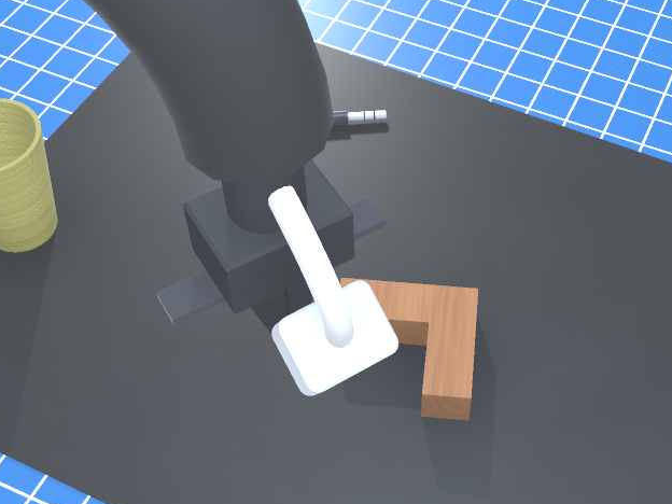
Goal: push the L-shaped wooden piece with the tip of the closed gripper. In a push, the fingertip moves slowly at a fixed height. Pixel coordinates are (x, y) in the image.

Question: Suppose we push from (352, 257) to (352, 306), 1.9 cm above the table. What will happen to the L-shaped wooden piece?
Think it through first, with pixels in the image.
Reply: In the image, it goes mostly down.
The center of mass is at (422, 334). Projected to the push's height, it's at (422, 329).
The push's line passes left of the center of mass.
Pushing down, left of the center of mass, turns it counterclockwise.
Answer: It slides, and turns counterclockwise by about 20° (seen from above).
